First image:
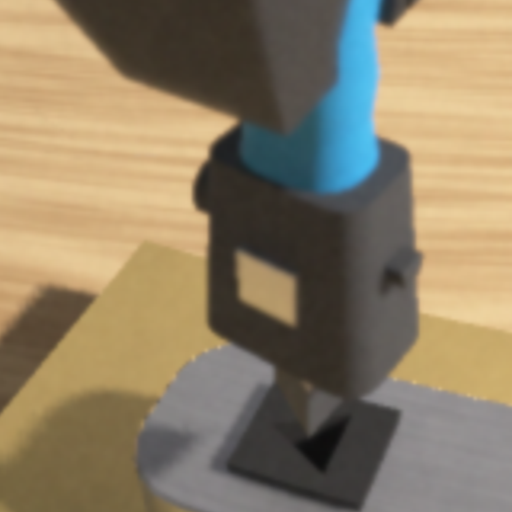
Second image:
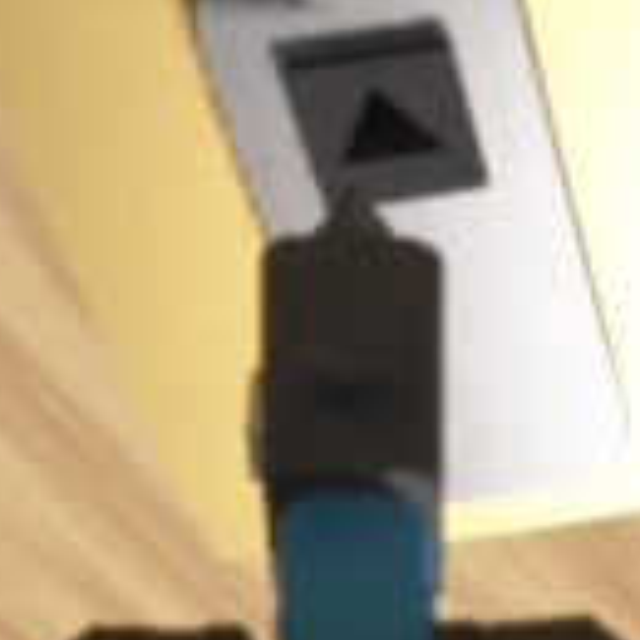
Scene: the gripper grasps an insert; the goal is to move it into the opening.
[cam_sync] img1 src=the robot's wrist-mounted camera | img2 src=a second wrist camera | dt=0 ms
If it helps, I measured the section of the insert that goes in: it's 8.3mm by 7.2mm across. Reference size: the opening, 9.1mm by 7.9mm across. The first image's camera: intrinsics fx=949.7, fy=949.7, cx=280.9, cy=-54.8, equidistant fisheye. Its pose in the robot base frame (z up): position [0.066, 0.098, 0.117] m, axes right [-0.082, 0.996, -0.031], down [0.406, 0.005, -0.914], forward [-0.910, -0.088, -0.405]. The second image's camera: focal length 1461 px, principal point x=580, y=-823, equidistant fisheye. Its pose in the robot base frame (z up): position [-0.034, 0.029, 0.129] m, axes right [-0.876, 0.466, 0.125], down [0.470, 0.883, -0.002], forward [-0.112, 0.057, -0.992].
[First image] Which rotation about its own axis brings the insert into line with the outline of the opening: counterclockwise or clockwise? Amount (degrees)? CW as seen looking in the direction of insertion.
Counterclockwise, 13 deg

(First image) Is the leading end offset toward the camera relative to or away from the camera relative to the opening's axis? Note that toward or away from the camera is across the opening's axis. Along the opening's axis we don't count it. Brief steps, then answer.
The first image: leading end at x=313, y=401, opening at x=315, y=437
The second image: leading end at x=354, y=226, opening at x=386, y=134
Let g be the gap along the axis, d the offset away from the first image's camera, and s the offset to the right in the first image
s ≈ -0.2 mm
In the first image it looks 3.7 mm out along the axis: 0.59 g + 0.8 d = 3.7
In the second image it looks 7.3 mm out along the axis: 0.61 g - 0.45 d + 0.66 s = 7.3
Solving: g = 10.1 mm, d = -2.8 mm
Answer: Toward
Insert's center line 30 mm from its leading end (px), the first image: x=309, y=163
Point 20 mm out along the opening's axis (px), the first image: x=314, y=313
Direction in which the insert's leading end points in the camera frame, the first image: [0.03, 0.91, 0.40]
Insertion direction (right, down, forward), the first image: [0.03, 0.91, 0.40]
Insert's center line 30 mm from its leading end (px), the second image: x=355, y=531
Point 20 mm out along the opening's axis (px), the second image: x=390, y=300
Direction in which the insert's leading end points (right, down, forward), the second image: [-0.13, 0.00, 0.99]
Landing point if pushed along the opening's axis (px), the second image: x=354, y=147
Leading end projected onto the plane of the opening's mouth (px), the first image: x=314, y=458
